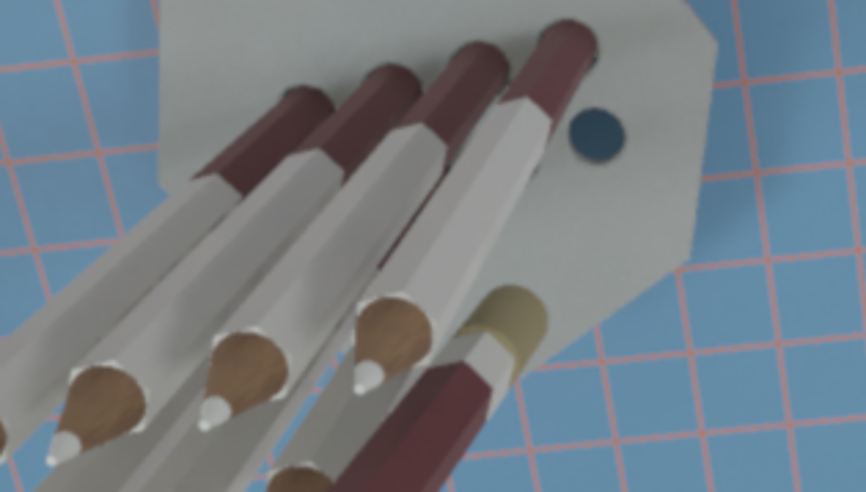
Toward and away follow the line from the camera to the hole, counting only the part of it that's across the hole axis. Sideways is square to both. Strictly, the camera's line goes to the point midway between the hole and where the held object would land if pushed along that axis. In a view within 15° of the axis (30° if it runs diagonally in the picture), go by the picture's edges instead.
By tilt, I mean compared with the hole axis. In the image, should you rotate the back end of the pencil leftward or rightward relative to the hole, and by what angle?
Rightward, 5°
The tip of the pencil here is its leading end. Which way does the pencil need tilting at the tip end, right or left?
Left
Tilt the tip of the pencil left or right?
Left
